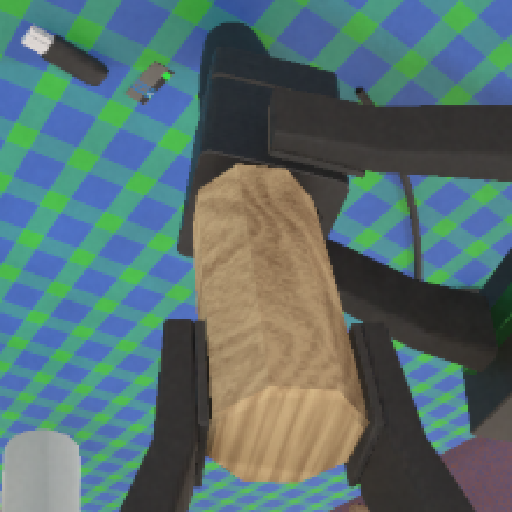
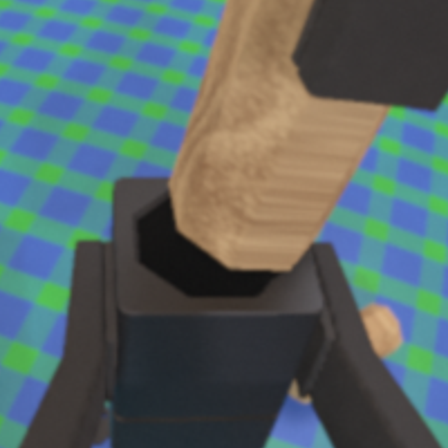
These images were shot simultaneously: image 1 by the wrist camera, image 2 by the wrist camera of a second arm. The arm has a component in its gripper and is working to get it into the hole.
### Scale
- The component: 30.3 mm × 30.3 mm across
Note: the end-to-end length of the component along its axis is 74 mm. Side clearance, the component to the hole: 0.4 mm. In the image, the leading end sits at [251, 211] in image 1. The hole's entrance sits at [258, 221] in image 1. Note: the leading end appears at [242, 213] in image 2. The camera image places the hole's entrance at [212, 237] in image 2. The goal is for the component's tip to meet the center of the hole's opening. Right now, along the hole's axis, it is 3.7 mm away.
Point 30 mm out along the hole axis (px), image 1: [254, 304]
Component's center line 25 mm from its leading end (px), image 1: [262, 273]
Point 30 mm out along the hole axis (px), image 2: [233, 115]
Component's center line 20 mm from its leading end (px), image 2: [274, 143]
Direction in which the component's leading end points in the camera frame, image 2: [-0.14, 0.58, 0.81]
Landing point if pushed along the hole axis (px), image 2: [239, 227]
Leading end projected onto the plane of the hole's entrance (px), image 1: [252, 202]
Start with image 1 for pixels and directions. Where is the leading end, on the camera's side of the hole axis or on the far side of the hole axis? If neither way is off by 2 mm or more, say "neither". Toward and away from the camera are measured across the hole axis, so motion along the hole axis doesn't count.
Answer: Camera's side
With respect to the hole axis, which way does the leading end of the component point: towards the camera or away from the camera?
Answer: Away
